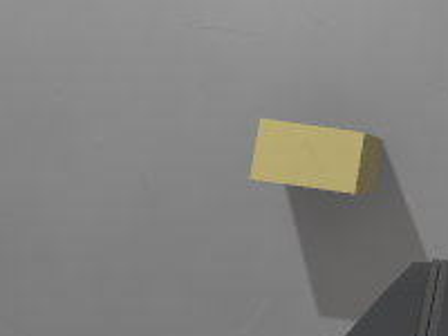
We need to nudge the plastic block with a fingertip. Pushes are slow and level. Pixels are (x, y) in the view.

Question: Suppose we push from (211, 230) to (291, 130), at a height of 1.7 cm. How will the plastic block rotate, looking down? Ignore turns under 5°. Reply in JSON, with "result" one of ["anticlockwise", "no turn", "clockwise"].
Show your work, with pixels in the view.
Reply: In the view, it goes mostly up.
The center of mass is at (321, 157).
The push's line passes left of the center of mass.
Pushing up, left of the center of mass, turns it clockwise.
Answer: {"result": "clockwise"}
